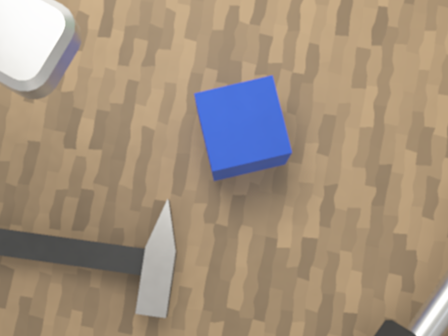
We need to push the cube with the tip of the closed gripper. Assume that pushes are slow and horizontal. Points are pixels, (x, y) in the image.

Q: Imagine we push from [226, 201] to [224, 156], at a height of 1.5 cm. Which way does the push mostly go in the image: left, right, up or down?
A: up

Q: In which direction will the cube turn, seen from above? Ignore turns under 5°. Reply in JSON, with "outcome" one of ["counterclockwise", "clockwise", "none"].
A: {"outcome": "clockwise"}
